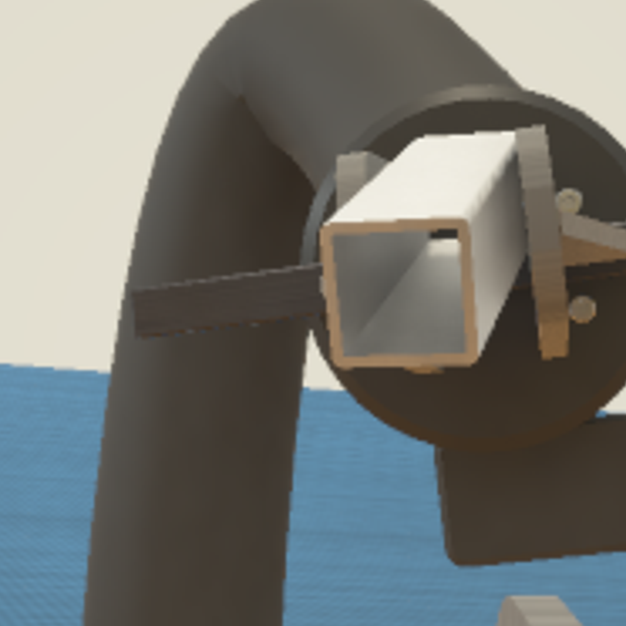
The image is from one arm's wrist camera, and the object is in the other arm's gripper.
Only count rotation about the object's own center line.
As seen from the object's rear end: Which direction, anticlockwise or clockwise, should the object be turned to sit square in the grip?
clockwise

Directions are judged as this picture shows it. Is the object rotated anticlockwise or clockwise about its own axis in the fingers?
clockwise

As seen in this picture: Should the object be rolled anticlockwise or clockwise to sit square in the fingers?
anticlockwise
